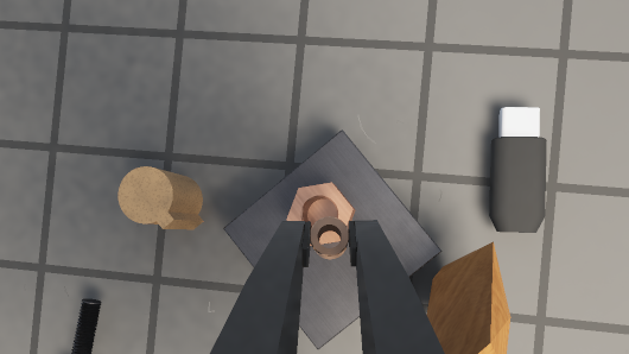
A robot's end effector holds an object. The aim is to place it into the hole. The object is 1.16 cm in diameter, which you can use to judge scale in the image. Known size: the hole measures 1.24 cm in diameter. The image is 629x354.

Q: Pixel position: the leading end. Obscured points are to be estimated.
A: [330, 241]
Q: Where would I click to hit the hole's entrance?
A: [319, 214]
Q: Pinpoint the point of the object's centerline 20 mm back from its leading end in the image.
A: [329, 236]
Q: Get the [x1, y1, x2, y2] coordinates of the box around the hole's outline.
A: [302, 197, 336, 231]
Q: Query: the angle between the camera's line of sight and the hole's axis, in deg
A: 8.1°
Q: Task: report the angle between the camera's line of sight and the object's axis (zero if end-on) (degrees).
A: 4.2°
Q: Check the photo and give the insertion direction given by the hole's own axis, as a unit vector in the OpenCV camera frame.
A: [0.12, 0.02, 0.99]
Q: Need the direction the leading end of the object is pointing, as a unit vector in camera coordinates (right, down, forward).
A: [0.01, 0.11, 0.99]
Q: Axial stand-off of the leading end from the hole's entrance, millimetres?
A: Hard to tell when looking along the axis: about 9 to 30 mm. A look from the side would settle it.
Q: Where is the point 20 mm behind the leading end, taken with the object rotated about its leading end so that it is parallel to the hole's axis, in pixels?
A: [321, 242]
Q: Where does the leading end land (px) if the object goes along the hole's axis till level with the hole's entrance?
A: [336, 240]
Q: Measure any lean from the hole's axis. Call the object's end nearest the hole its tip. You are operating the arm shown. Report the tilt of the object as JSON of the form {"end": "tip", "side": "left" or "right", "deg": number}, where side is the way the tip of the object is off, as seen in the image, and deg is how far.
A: {"end": "tip", "side": "left", "deg": 6.4}
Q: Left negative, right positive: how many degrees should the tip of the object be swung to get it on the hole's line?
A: 6.4°
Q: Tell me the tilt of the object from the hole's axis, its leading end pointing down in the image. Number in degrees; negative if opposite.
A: +5.0
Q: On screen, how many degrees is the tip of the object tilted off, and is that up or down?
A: 5.0°, down
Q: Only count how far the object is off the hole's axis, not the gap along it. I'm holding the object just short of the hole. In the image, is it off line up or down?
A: down
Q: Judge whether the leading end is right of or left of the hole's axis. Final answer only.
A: Right
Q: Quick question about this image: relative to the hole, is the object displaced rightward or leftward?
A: It's displaced rightward.
